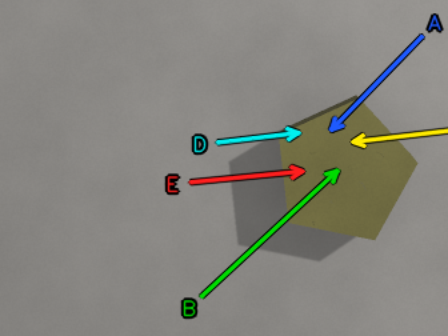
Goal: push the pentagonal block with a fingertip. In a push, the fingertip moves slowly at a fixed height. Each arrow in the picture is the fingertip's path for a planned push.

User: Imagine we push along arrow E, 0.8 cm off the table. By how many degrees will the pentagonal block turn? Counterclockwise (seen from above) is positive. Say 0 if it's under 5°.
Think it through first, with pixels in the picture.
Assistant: The push goes from (190, 182) to (302, 171).
In the picture, it goes mostly right.
The center of mass is at (343, 167).
The push's line passes through the center of mass.
Pushing right, through the center of mass, slides it with almost no turn.
Answer: 0
